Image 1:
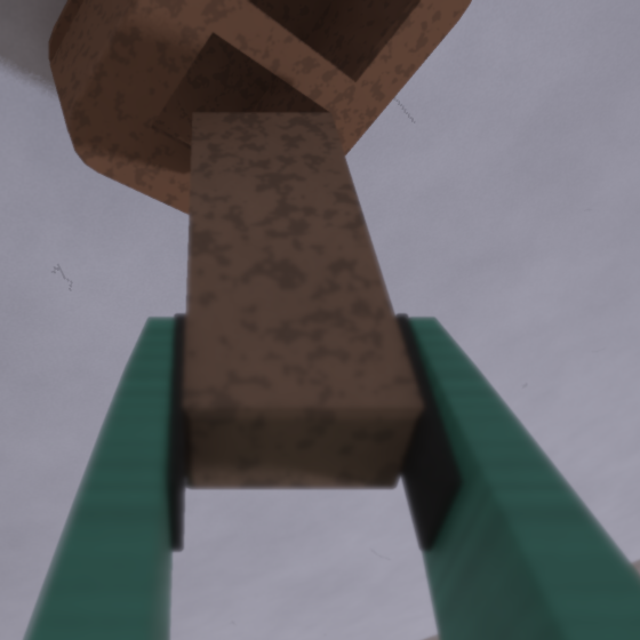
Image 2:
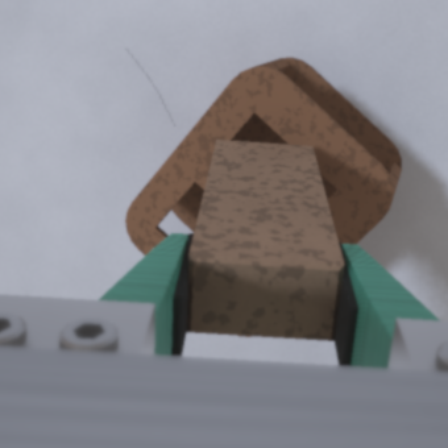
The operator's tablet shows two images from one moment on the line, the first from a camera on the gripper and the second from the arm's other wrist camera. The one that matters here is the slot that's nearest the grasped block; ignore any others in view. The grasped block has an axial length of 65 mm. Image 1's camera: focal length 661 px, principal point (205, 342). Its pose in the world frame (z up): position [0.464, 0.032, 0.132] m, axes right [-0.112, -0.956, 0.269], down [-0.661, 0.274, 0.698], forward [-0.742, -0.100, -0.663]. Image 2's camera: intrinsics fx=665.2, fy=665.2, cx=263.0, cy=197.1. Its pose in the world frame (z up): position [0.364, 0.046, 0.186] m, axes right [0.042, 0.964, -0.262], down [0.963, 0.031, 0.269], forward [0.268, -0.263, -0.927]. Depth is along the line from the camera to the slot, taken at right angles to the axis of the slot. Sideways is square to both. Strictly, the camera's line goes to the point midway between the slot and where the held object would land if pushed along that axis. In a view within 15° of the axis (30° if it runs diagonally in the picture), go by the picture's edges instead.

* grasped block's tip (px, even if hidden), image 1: (259, 147)
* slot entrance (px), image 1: (243, 120)
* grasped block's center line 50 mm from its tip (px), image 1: (284, 350)
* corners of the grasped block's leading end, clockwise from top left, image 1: (197, 115), (325, 115), (317, 178), (197, 178)
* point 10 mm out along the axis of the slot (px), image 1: (262, 149)
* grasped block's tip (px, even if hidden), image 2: (262, 168)
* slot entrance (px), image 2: (272, 176)
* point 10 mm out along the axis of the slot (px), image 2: (261, 186)
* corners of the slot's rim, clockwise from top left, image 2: (254, 112), (337, 189), (289, 238), (209, 163)
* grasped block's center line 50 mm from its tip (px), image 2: (263, 257)
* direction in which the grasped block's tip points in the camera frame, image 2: [0.00, -0.34, 0.94]
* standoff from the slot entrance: 5 mm
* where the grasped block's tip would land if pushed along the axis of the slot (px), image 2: (267, 164)
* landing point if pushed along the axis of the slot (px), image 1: (251, 134)
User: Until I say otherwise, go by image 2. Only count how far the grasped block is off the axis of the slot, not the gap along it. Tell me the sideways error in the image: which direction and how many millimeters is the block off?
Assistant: Left, 1 mm
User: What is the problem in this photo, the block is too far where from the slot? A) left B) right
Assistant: A
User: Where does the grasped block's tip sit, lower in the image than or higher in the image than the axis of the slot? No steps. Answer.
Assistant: higher
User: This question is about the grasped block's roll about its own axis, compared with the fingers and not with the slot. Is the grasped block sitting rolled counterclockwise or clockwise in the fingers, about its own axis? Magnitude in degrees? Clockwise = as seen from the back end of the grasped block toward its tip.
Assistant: 0 degrees
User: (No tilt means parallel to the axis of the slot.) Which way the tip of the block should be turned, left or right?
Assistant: It should be turned to the right.
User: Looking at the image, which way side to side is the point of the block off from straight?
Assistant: Left
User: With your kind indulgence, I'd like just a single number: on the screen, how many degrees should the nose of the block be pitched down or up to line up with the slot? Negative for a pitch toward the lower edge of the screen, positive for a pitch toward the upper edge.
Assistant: -4°
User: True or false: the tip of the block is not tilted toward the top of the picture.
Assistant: False
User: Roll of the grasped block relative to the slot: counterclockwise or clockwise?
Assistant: counterclockwise
